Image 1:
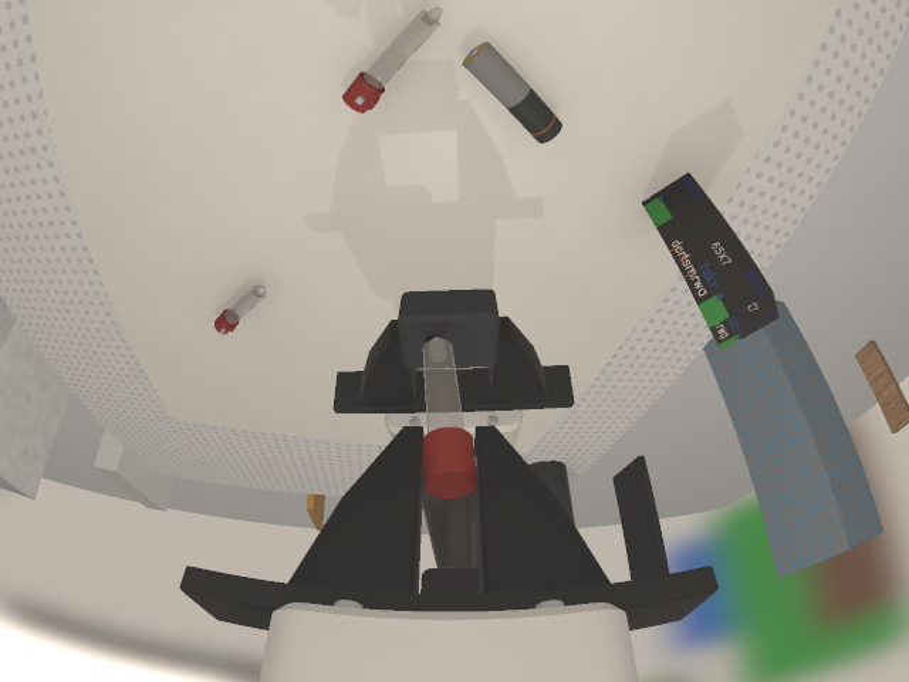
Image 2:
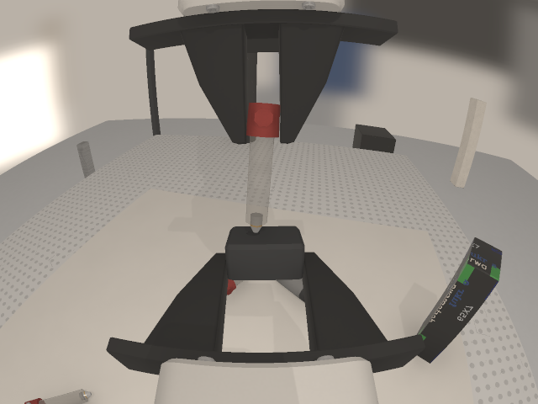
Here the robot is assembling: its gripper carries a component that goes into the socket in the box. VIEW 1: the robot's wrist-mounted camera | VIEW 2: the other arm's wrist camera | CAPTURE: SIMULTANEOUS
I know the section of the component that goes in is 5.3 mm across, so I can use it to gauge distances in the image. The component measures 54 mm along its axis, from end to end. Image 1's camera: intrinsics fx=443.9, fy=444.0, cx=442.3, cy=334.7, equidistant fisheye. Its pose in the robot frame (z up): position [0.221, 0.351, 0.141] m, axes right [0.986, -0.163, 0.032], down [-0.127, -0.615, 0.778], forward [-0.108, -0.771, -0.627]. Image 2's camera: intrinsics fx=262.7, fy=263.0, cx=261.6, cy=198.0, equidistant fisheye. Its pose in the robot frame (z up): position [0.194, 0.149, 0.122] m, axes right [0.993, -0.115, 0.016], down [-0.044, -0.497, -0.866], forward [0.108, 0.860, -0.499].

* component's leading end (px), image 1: (436, 339)
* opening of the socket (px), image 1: (433, 341)
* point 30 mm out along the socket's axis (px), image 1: (430, 409)
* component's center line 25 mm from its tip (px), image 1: (442, 396)
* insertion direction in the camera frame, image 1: [0.01, -0.60, 0.80]
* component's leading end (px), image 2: (255, 231)
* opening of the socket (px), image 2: (253, 233)
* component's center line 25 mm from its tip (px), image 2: (259, 176)
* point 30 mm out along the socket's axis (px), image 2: (251, 164)
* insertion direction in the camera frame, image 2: [0.01, 0.96, 0.27]
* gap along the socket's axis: 0.3 mm
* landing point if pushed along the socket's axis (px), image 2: (255, 232)
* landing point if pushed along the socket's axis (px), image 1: (436, 339)

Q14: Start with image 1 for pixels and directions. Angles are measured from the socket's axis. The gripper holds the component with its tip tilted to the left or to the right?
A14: The tip is tilted to the left.

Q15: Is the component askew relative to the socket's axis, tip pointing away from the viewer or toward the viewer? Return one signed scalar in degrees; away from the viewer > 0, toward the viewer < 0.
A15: -2

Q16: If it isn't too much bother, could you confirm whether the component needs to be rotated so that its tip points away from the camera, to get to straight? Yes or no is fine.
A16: Yes

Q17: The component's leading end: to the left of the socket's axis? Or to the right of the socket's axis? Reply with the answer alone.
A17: right

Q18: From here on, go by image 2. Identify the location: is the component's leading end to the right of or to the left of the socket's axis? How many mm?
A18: 1.1 mm right

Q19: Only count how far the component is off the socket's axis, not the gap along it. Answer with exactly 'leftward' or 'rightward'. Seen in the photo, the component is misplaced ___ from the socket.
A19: rightward
